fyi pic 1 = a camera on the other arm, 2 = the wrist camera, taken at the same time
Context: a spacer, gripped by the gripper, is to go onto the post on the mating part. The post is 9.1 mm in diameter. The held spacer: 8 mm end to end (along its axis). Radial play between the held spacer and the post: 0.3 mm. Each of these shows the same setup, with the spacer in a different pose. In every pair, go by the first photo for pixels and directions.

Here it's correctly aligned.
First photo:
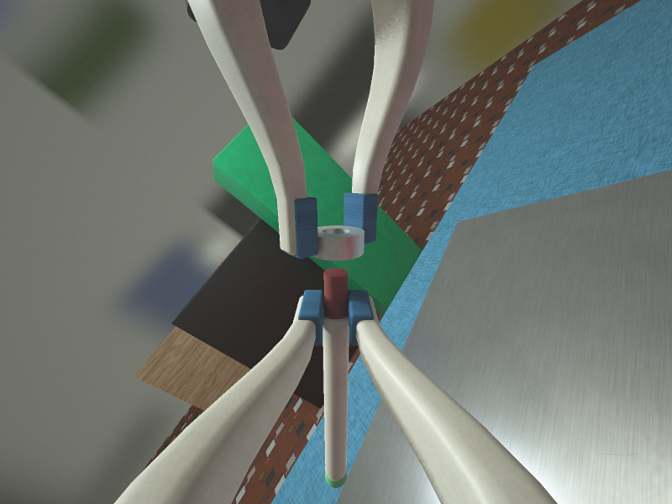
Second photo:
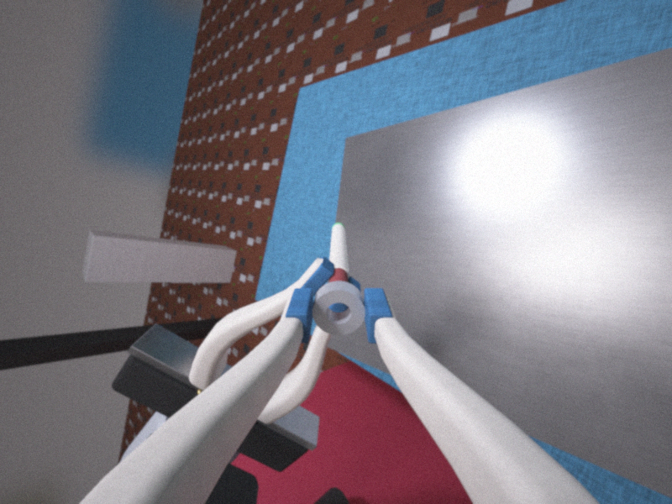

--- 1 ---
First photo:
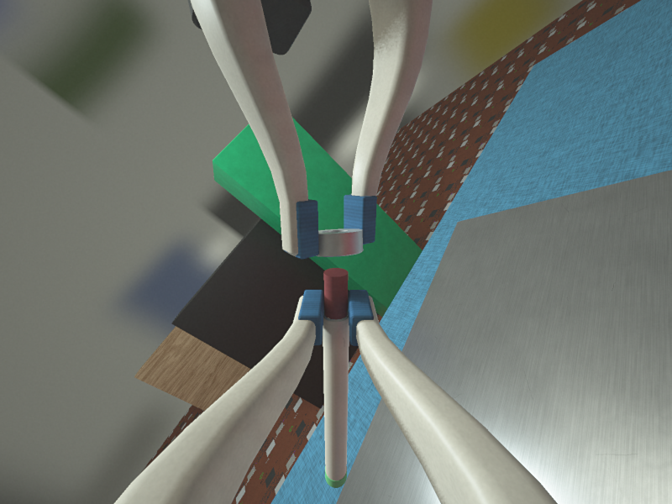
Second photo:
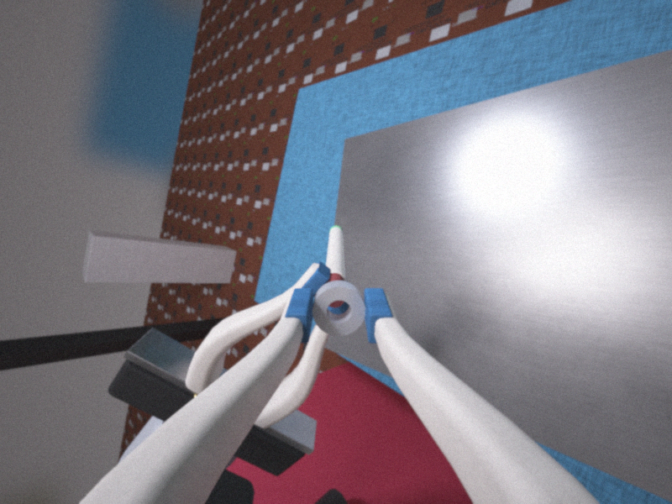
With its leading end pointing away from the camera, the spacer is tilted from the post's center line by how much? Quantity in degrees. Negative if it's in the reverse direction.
-8
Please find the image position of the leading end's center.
(336, 252)
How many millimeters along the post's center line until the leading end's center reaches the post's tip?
7.1 mm

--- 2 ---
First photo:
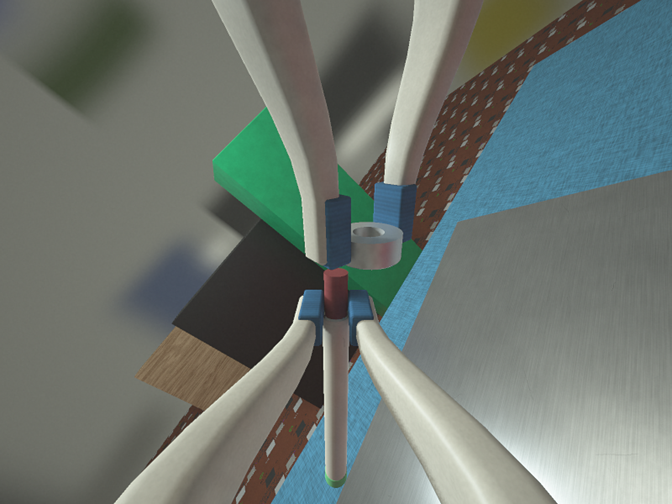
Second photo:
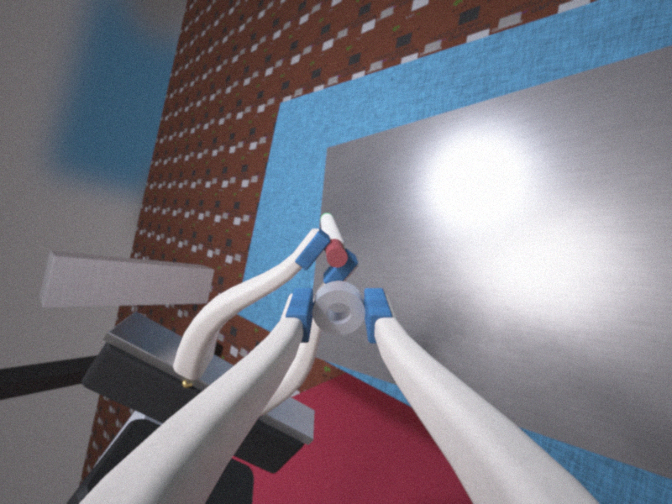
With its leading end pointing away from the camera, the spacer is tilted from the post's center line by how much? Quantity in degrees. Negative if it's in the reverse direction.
6
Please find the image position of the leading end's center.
(367, 255)
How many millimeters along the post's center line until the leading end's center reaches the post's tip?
10.7 mm

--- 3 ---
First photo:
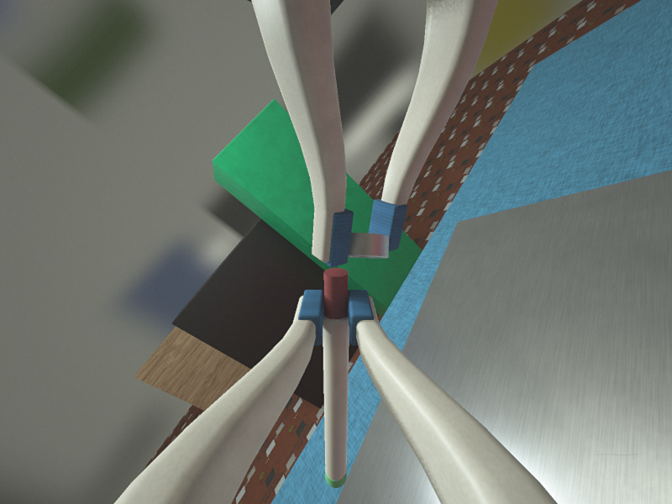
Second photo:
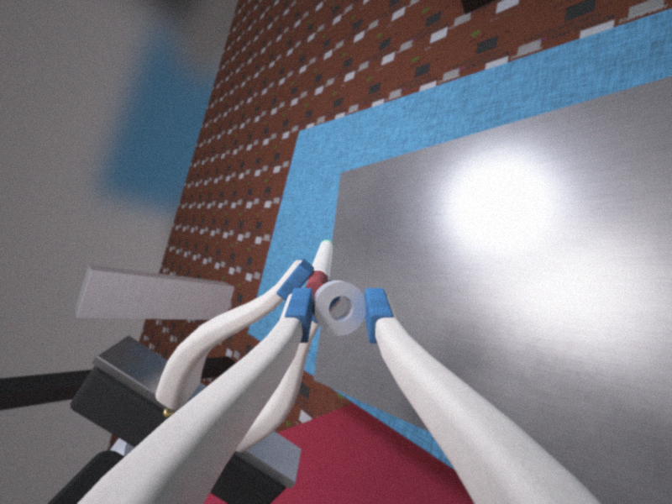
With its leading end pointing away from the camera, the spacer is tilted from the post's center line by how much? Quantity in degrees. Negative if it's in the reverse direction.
-20
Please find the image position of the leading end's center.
(361, 256)
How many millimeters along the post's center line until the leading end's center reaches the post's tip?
5.2 mm

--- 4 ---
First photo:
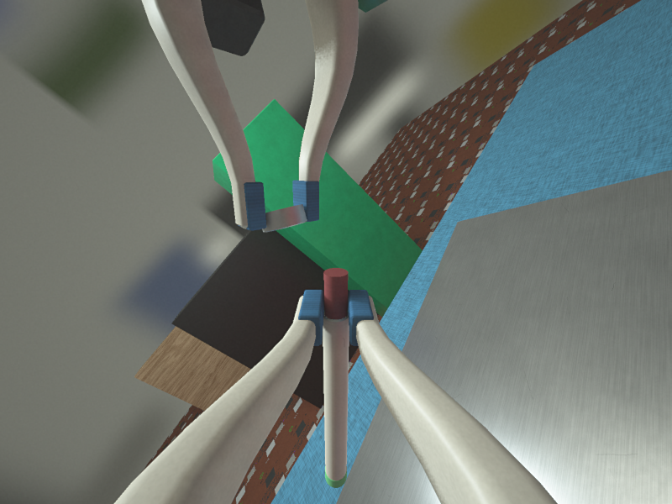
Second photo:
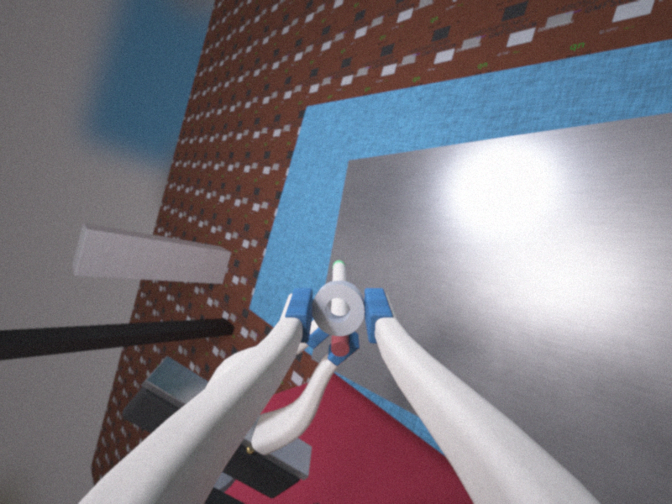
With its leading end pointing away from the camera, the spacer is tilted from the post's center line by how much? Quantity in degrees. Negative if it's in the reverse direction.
-7
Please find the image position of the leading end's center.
(285, 226)
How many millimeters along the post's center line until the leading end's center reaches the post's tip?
12.5 mm
